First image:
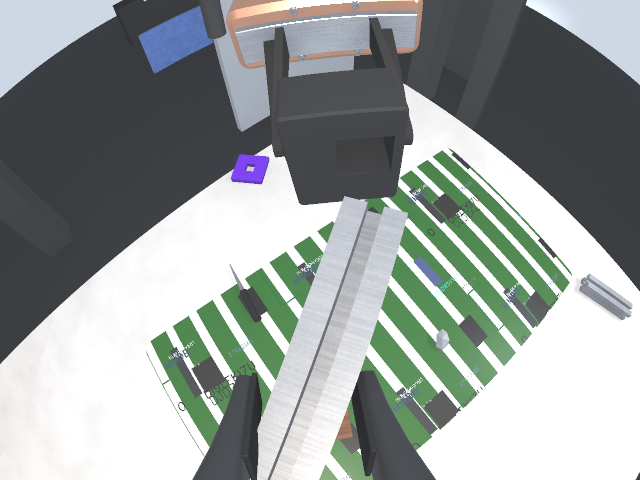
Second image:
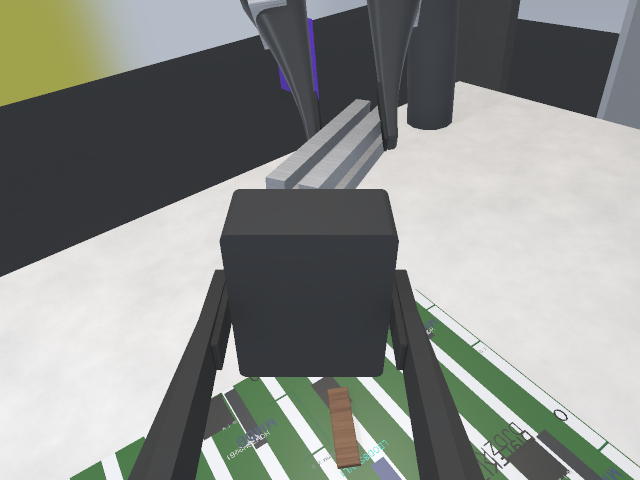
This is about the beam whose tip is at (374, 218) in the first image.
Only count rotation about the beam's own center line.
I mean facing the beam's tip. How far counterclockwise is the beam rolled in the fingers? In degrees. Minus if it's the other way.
-10
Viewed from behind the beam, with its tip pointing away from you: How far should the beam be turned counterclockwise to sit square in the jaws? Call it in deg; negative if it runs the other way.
-10
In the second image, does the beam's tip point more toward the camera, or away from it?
Toward
